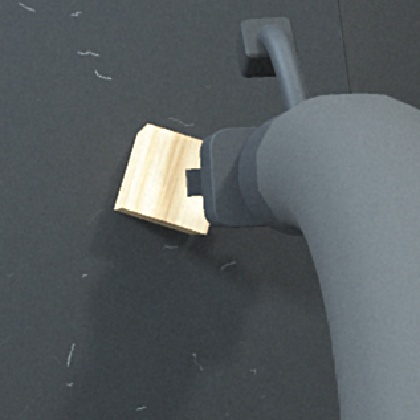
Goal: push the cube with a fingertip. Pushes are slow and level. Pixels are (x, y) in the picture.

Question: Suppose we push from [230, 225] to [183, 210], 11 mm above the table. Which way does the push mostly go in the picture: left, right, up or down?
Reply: left

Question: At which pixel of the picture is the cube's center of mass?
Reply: [170, 181]

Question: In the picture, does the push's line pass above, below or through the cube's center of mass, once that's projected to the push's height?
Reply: Below it

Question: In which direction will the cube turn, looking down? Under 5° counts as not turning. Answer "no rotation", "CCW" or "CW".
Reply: CW
